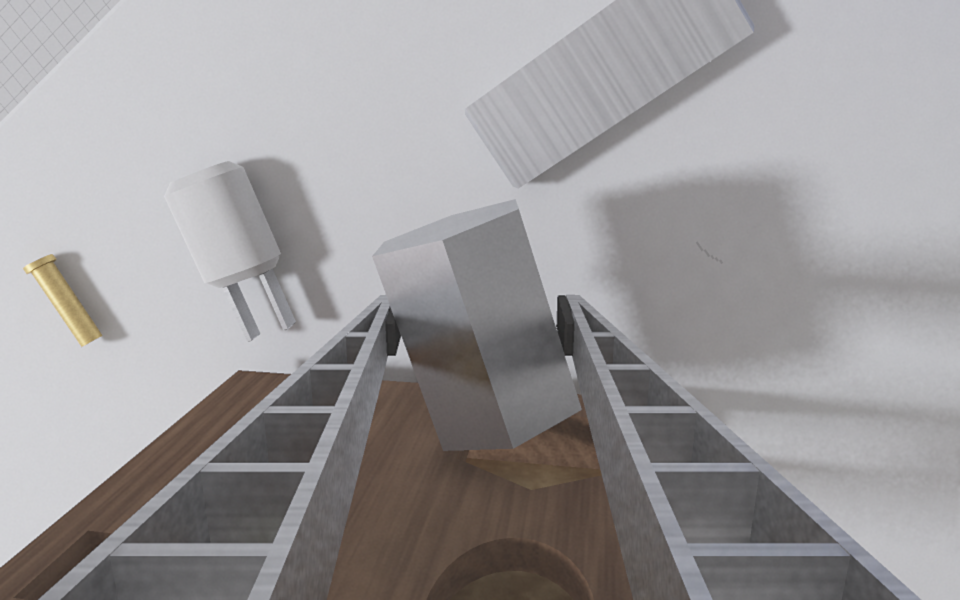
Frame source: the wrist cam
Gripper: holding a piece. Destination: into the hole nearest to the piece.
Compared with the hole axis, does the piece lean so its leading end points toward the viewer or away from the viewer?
toward
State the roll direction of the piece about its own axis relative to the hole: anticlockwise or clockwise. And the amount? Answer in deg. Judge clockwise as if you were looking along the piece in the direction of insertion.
anticlockwise, 9°
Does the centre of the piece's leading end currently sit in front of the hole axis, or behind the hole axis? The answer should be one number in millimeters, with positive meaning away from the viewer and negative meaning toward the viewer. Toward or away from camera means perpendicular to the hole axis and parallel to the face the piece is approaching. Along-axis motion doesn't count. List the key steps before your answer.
Leading end at (510, 414), hole at (539, 442)
Gap along the axis ≈ 9.5 mm
Pushed straight in, it lands at (509, 449)
Its miss has a component of 7.9 px toward the viewer
Scale that way ≈ 1.98 px/mm
Offset = 7.9 / 1.98 = 4.0 mm
Final answer: -4.0
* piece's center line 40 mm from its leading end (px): (457, 257)
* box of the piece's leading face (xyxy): [443, 381, 580, 450]
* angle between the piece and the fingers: 95°
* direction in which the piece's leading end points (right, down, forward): [0.31, 0.92, 0.23]
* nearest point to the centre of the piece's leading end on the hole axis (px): (540, 407)
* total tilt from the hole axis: 19°
